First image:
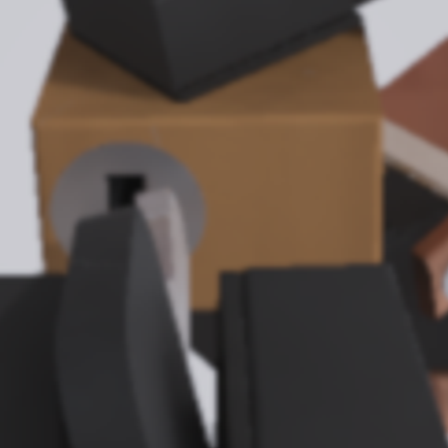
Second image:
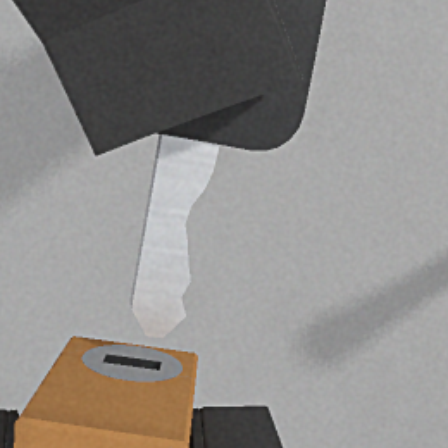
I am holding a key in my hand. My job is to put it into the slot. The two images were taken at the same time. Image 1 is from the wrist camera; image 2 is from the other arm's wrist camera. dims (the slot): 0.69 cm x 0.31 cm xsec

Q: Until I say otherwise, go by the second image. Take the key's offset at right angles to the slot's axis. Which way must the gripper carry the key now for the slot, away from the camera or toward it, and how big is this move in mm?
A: Away from the camera, 3.3 mm.

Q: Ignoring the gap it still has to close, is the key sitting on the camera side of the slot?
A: Yes

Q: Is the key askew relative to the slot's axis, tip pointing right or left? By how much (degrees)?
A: Left, 4°

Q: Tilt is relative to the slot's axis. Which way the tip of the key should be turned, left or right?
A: It should be turned to the right.

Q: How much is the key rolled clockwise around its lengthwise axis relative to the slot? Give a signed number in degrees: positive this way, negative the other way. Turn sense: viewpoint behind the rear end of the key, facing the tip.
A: -12

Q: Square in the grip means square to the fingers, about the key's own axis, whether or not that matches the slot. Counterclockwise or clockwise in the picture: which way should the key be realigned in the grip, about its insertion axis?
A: clockwise

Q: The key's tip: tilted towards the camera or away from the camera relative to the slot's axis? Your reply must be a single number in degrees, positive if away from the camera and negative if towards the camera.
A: 2

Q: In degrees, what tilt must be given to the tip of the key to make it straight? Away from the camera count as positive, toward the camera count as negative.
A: -2°

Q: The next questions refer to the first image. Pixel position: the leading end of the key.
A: (163, 214)

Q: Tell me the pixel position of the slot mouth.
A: (127, 212)

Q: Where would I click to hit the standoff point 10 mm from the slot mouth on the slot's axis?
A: (117, 272)

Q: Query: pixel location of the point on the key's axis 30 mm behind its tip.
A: (154, 411)

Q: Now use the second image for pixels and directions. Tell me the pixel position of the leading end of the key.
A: (153, 333)

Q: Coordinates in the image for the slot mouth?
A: (132, 362)

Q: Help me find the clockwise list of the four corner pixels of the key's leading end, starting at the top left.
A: (144, 328), (160, 330), (162, 338), (146, 336)

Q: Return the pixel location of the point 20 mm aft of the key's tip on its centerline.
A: (185, 161)

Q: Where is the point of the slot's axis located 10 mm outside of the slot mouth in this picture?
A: (141, 282)

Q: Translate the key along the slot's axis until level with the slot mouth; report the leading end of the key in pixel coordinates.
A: (148, 374)

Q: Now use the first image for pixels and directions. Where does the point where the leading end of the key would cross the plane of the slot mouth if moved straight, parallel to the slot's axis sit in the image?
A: (167, 186)

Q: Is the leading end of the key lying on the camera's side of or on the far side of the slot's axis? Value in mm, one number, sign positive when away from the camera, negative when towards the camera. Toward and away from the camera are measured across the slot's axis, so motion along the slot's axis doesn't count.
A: -2.8
